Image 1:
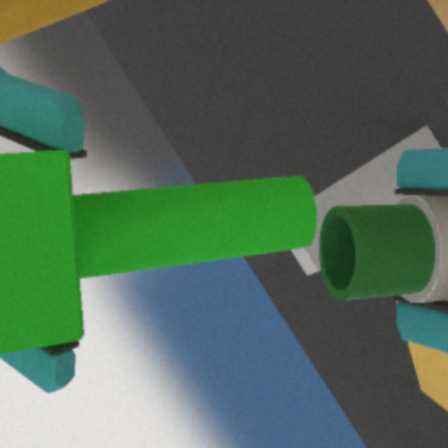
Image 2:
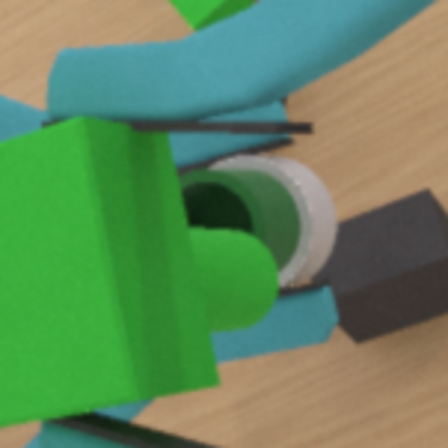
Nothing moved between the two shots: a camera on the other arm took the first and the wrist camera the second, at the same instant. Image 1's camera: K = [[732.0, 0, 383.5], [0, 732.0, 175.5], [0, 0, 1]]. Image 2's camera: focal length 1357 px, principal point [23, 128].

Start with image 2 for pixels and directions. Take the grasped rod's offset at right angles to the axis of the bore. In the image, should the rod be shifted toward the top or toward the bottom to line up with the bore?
Toward the top
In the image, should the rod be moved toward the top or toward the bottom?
Top
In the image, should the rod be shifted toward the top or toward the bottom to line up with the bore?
Toward the top
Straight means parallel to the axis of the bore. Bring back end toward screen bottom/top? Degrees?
Toward screen bottom, 4°
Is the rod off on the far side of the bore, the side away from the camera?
No
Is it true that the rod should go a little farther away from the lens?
Yes
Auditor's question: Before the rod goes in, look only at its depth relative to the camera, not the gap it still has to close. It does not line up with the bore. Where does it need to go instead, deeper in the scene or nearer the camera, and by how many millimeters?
Deeper in the scene, 4 mm
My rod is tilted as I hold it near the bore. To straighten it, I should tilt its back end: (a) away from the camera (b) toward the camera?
b
